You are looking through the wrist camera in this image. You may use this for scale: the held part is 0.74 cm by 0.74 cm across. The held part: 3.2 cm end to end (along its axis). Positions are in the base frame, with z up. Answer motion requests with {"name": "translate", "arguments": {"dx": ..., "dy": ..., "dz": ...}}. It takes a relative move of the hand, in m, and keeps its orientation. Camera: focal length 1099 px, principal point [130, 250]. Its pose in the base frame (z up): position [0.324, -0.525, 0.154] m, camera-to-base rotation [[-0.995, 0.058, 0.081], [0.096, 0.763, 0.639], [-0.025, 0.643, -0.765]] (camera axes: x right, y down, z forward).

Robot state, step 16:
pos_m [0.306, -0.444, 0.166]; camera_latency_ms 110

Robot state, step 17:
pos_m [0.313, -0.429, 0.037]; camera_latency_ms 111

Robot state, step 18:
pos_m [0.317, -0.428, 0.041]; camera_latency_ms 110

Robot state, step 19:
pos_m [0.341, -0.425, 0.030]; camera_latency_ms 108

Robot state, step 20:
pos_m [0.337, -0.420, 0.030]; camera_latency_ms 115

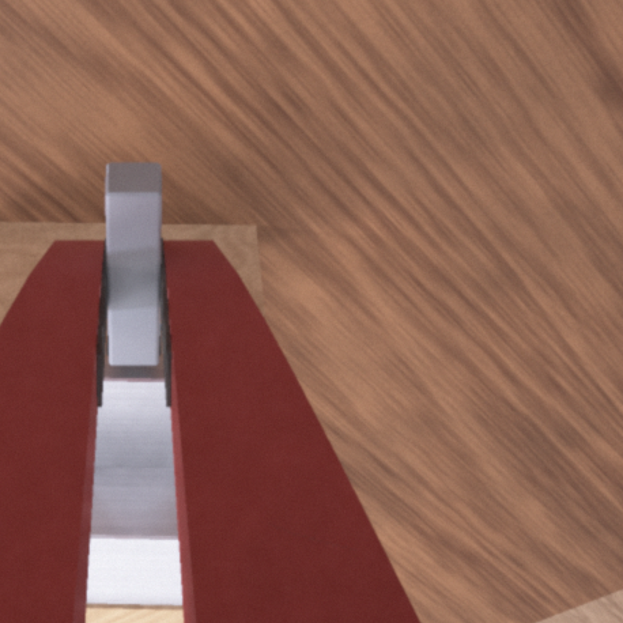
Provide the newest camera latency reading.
115 ms
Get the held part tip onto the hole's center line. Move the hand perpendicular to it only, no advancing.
{"name": "translate", "arguments": {"dx": 0.000, "dy": 0.000, "dz": -0.005}}
